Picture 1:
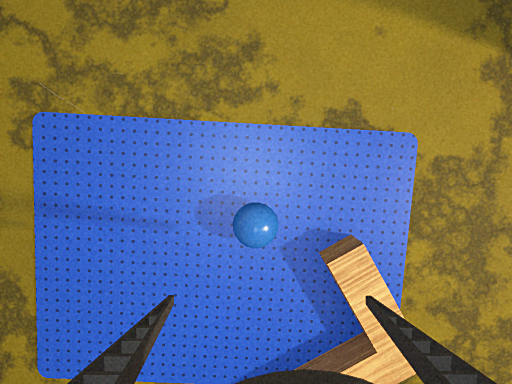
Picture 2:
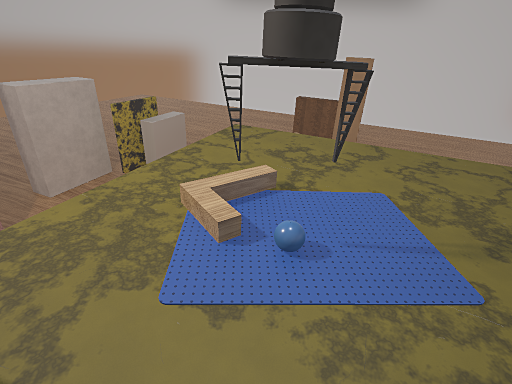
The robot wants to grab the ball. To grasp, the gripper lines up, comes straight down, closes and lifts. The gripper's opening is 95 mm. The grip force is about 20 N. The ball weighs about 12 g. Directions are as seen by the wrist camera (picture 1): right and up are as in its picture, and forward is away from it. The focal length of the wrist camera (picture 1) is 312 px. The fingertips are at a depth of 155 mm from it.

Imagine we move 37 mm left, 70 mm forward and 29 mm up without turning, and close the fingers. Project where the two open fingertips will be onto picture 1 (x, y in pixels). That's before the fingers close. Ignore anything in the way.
[148, 225] and [280, 225]

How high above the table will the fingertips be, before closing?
22 mm

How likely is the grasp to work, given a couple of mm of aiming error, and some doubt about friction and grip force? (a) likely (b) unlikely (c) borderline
c
